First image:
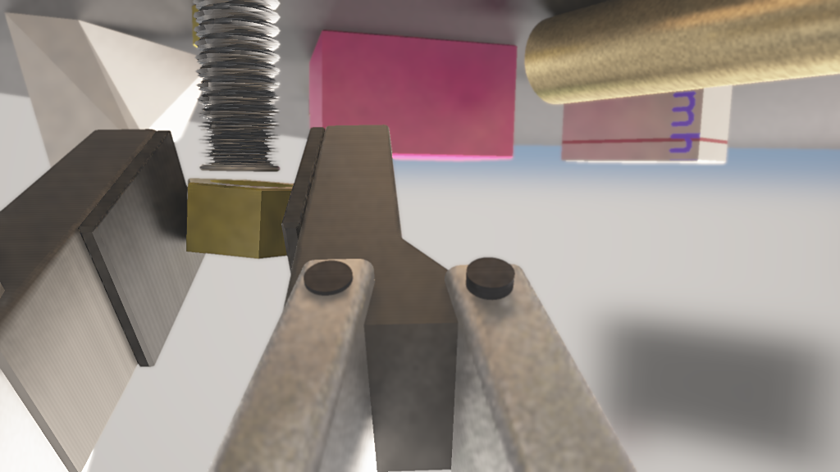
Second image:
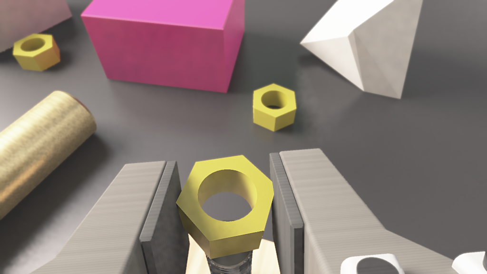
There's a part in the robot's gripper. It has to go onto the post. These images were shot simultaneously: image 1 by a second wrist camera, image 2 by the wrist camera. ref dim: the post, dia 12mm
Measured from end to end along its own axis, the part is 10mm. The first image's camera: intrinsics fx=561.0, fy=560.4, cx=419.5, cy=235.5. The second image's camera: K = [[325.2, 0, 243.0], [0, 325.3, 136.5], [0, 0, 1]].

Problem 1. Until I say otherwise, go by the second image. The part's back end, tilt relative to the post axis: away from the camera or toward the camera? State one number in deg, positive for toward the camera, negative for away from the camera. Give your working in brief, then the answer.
Leading end at (226, 215)
10 mm back along its center line: (227, 194)
If it were straight, that would be at (224, 195)
The difference has a component of 0.5 px away from the camera
At about 4.09 px/mm, that's 0.5 / 4.09 = 0.1 mm
Its back end leans asin(0.1 / 10) = 1° that way, so its leading end points toward the camera
Final answer: -1
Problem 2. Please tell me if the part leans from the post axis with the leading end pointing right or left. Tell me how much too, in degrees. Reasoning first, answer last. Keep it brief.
Leading end at (226, 215)
10 mm back along its center line: (227, 194)
If it were straight, that would be at (224, 195)
The difference has a component of 2.8 px right
At about 4.62 px/mm, that's 2.8 / 4.62 = 0.6 mm
Its back end leans asin(0.6 / 10) = 3° that way, so its leading end points left
Final answer: Left, 3 degrees
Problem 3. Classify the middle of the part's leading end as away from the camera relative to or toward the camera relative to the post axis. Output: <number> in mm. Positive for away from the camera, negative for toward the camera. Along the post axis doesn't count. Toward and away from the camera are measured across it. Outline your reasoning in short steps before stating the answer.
The second image: leading end at (226, 215), post at (228, 242)
The first image: leading end at (252, 183), post at (240, 171)
Let g be the gap along the axis, d the offset away from the second image's camera, and s the offset to the right in the second image
s ≈ 0.0 mm
In the second image it looks 6.2 mm out along the axis: 0.36 g + 0.93 d = 6.2
In the first image it looks 1.9 mm out along the axis: 1.0 g - 0.01 d = 1.9
Solving: g = 2.0 mm, d = 5.9 mm
Final answer: 5.9
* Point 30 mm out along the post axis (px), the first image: (244, 364)
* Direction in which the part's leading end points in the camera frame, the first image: [0.08, -0.99, -0.13]
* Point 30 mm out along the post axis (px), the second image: (222, 172)
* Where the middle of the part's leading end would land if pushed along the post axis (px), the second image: (226, 218)
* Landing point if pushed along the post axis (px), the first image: (252, 170)
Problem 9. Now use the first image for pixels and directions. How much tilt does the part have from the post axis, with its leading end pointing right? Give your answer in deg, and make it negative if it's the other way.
3
